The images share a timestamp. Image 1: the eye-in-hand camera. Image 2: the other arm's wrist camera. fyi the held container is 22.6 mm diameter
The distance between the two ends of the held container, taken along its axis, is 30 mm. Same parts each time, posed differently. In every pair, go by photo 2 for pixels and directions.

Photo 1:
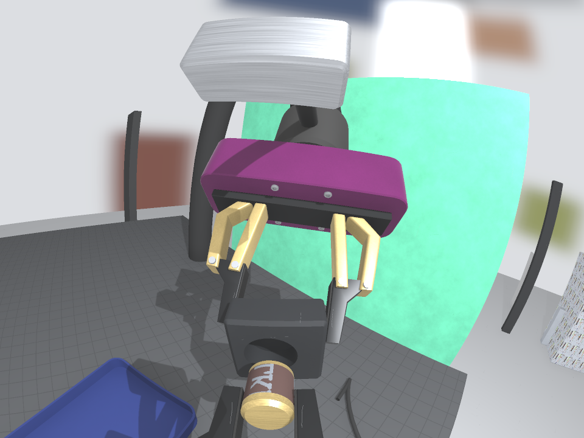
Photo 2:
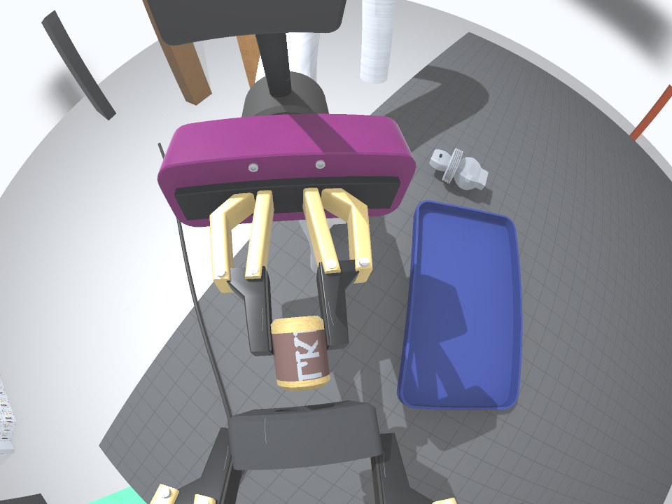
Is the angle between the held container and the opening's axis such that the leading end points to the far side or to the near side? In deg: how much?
Far side, 13°
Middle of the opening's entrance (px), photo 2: x=309, y=407

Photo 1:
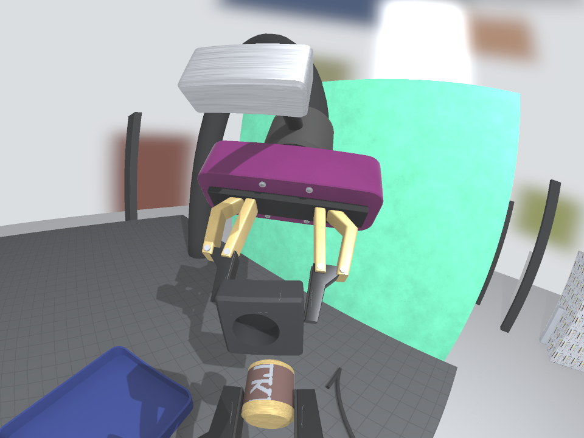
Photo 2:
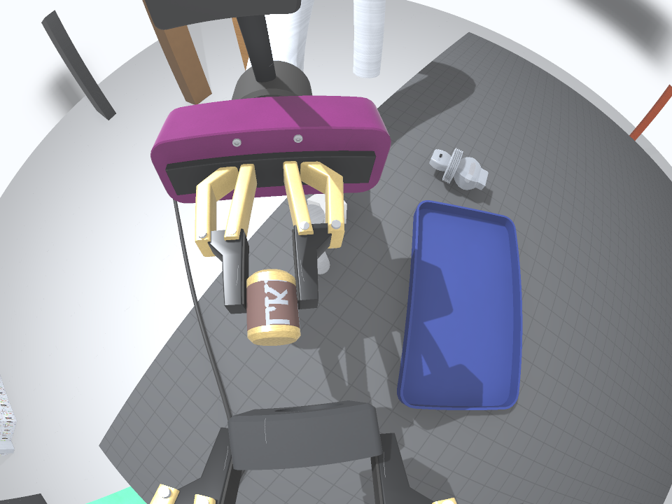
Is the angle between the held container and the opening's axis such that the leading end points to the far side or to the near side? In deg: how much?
Near side, 1°
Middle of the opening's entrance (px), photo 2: x=309, y=407

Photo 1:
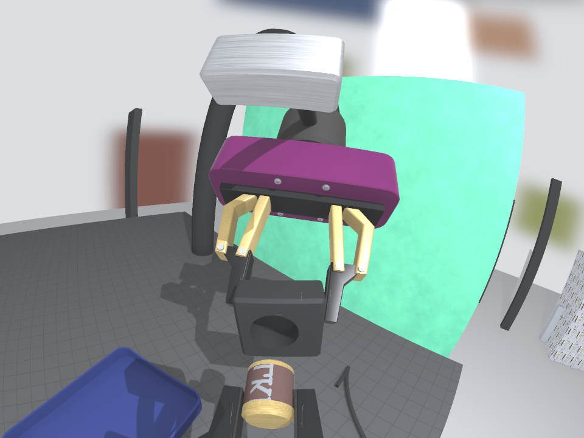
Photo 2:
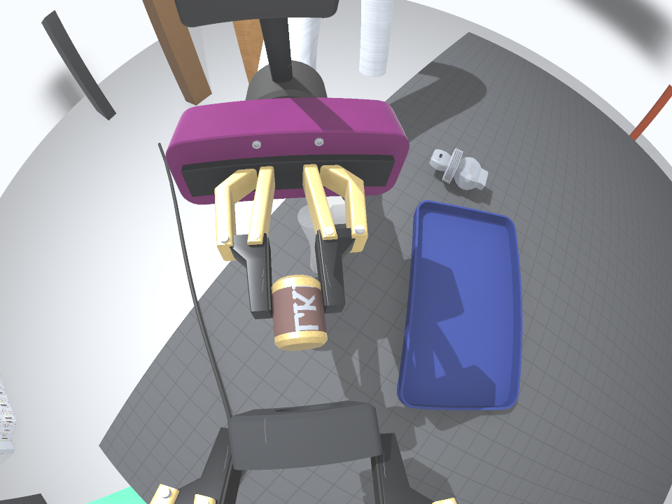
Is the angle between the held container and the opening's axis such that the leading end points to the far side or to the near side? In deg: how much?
0°
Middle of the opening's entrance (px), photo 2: x=309, y=407

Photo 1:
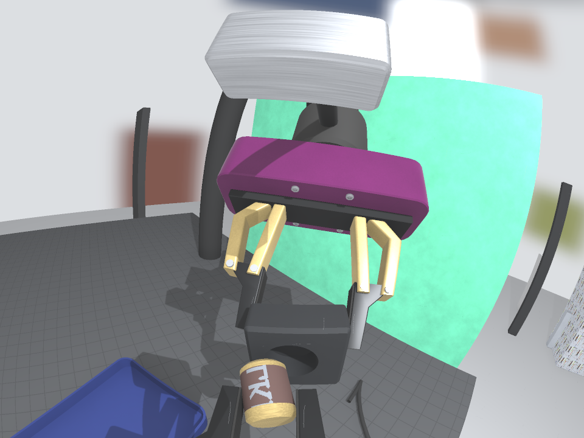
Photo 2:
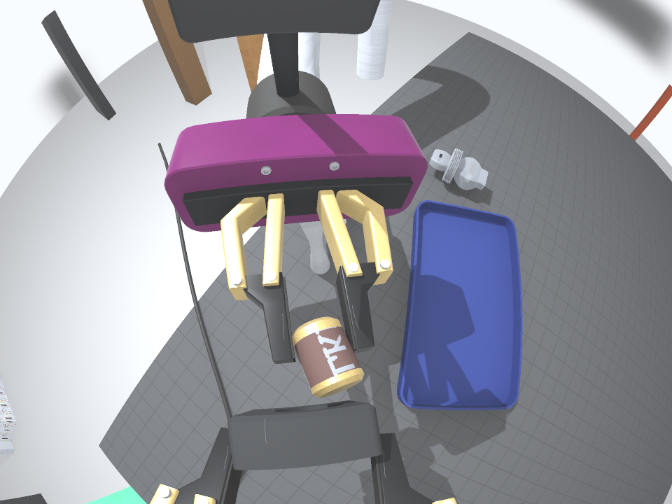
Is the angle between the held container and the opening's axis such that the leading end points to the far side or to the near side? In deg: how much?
Near side, 7°
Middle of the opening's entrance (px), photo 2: x=309, y=407
